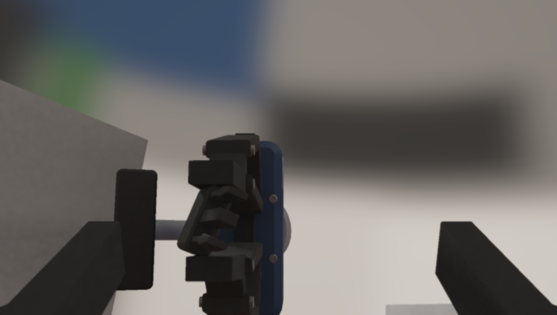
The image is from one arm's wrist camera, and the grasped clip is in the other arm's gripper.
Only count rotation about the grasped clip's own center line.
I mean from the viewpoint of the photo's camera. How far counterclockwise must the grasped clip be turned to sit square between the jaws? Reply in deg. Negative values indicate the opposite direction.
22
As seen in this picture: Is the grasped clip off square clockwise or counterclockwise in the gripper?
clockwise
